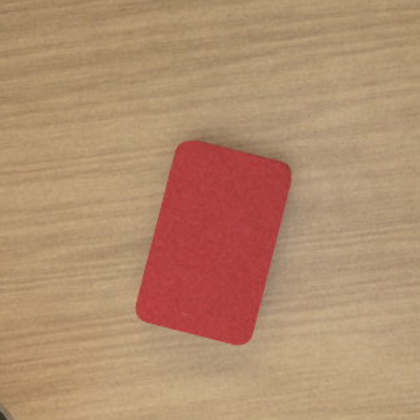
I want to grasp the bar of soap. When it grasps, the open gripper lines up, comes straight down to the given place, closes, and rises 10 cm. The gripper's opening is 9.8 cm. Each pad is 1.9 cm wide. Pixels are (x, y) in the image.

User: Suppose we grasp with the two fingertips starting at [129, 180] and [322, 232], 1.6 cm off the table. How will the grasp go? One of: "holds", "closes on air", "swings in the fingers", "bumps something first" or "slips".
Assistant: holds
